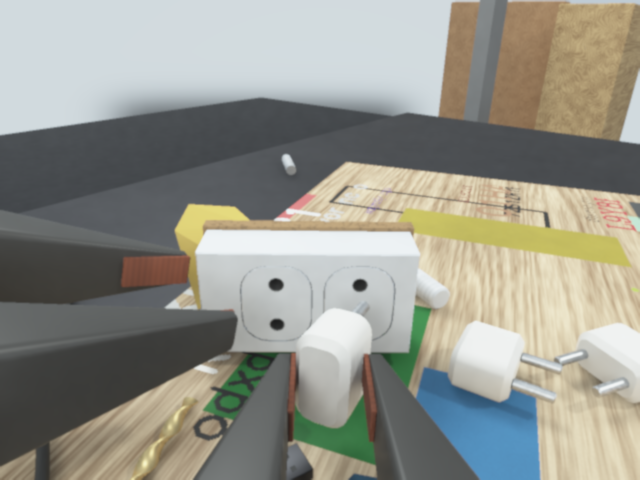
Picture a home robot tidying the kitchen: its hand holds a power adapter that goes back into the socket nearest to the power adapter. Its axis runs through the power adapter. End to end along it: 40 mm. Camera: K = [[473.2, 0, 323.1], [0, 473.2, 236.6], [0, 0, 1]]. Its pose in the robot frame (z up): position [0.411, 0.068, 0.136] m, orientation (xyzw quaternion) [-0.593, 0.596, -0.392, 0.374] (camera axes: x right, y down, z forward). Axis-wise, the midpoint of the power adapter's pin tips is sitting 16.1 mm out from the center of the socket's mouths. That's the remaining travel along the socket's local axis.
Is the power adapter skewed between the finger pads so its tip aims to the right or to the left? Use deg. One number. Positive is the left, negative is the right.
-26
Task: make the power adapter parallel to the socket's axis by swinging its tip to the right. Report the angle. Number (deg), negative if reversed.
-24
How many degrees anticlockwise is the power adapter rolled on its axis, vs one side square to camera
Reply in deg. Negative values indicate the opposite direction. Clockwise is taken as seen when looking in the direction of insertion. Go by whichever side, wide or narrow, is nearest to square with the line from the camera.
+28
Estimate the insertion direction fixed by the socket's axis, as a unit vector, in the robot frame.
[1.00, 0.00, 0.00]
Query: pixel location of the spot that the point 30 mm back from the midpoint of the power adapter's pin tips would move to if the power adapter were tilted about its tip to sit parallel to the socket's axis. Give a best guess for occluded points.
[371, 383]
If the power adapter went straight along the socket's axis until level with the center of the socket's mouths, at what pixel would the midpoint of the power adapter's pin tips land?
[359, 305]
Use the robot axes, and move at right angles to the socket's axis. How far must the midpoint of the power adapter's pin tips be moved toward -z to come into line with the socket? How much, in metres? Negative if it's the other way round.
+0.0003
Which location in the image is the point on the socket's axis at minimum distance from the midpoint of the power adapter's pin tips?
[362, 328]
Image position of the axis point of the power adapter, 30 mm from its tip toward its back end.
[330, 370]
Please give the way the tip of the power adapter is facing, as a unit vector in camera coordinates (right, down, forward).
[0.42, -0.29, 0.86]
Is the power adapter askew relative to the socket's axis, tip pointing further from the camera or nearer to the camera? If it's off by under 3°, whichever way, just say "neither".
further
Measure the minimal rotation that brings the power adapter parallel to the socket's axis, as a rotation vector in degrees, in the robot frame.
[0, -5, 26]
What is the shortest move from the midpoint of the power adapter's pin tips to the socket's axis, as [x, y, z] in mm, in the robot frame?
[0.0, 0.2, -0.3]
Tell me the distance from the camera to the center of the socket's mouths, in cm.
19.6 cm
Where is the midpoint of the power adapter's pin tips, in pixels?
[362, 328]
